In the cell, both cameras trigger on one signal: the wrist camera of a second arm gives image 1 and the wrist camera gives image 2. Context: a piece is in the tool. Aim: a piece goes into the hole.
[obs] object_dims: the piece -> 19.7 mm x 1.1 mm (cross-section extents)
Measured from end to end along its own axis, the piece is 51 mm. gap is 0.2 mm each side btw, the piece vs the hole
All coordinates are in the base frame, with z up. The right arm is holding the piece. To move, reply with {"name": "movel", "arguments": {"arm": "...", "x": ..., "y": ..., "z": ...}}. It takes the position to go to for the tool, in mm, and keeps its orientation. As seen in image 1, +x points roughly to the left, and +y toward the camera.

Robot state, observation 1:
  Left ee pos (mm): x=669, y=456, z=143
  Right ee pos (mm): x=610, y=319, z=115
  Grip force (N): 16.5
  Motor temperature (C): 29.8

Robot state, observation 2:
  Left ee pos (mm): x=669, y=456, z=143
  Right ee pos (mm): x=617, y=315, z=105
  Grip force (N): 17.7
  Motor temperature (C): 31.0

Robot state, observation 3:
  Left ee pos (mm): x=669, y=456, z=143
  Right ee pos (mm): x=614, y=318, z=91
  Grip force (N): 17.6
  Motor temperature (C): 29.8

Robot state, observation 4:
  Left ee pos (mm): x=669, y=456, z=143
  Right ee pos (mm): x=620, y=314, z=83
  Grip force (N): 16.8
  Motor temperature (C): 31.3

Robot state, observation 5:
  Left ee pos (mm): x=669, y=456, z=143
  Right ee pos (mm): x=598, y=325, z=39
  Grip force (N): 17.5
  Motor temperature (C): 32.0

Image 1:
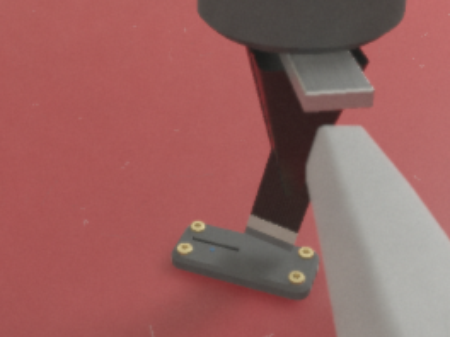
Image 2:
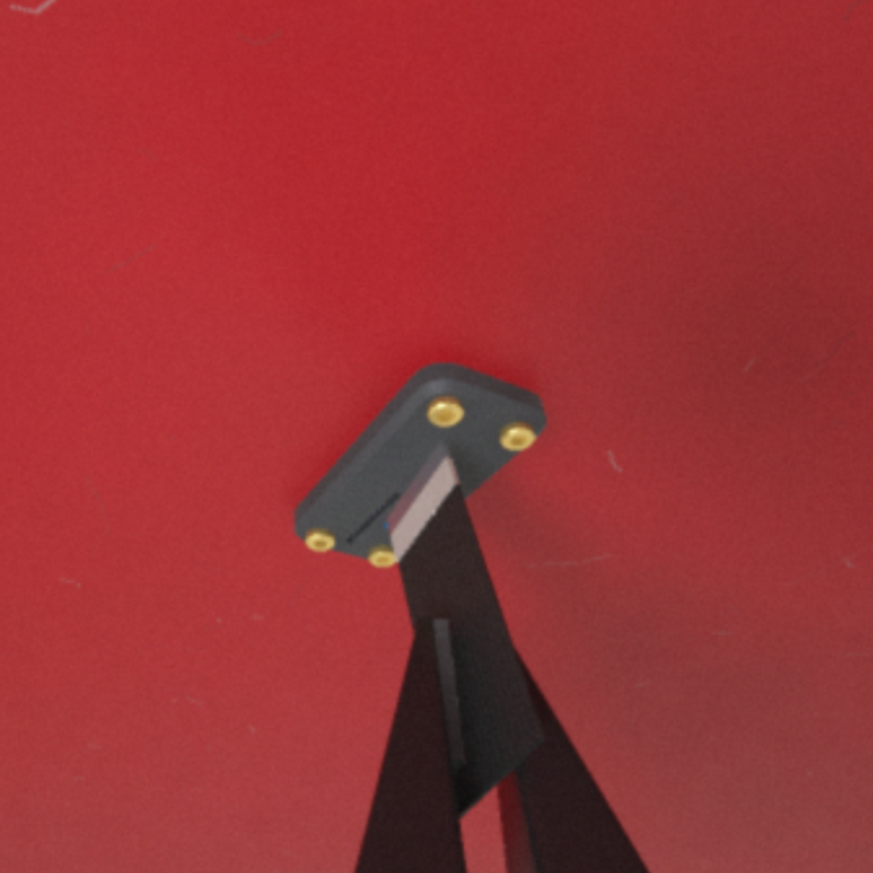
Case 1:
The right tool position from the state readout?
x=598, y=325, z=39
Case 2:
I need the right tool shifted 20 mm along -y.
{"name": "movel", "arguments": {"arm": "right", "x": 598, "y": 305, "z": 39}}
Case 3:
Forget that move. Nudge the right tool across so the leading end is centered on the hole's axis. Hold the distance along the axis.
{"name": "movel", "arguments": {"arm": "right", "x": 618, "y": 319, "z": 39}}
